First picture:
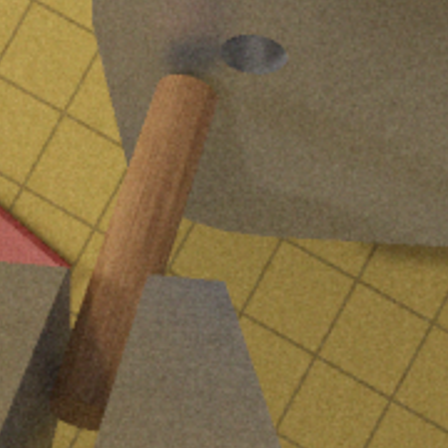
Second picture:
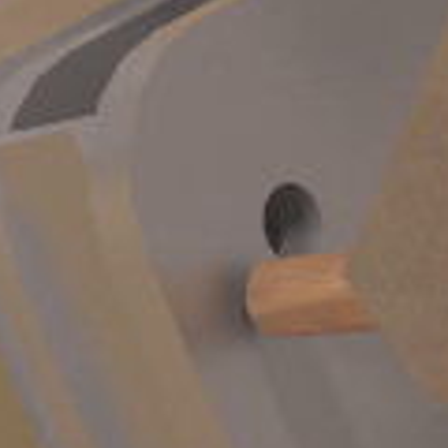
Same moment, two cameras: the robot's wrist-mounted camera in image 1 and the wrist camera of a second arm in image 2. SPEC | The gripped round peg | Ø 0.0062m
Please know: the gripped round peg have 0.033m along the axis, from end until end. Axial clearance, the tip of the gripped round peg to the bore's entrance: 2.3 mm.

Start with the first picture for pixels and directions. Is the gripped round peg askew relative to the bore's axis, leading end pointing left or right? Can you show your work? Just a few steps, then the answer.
Leading end at (188, 93)
30 mm back along its center line: (93, 379)
If it were straight, that would be at (141, 386)
The difference has a component of 49.1 px left
At about 11.77 px/mm, that's 49.1 / 11.77 = 4.2 mm
Its rear end leans asin(4.2 / 30) = 8° that way, so its leading end points right
=> Right
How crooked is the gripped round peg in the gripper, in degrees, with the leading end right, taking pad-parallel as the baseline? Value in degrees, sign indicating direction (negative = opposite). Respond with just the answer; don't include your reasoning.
8
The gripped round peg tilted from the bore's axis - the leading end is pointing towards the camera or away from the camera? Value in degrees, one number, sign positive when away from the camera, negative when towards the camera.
-1
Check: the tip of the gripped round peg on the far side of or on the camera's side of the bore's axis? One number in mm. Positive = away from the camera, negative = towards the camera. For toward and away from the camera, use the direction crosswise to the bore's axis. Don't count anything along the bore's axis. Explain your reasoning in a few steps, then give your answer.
The first picture: leading end at (188, 93), bore at (253, 54)
The second picture: leading end at (279, 297), bore at (292, 223)
Let g be the gap along the axis, d the offset away from the first picture's camera, and s the offset to the right in the first picture
s ≈ -5.7 mm
In the first picture it looks 4.5 mm out along the axis: 0.82 g + 0.57 d + 0.01 s = 4.5
In the second picture it looks 5.4 mm across the axis (down is positive): 0.99 d - 0.12 s = 5.4
Solving: g = 2.2 mm, d = 4.8 mm
=> 4.8
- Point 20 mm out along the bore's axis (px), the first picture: (229, 241)
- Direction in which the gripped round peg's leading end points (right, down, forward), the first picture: [0.23, -0.77, 0.60]
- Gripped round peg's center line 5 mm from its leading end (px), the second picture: (317, 294)
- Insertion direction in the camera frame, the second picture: [-0.74, 0.10, 0.66]
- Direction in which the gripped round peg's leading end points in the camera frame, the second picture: [-0.65, 0.04, 0.76]
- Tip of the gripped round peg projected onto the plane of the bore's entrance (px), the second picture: (259, 300)
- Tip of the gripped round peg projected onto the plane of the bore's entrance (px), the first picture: (191, 74)
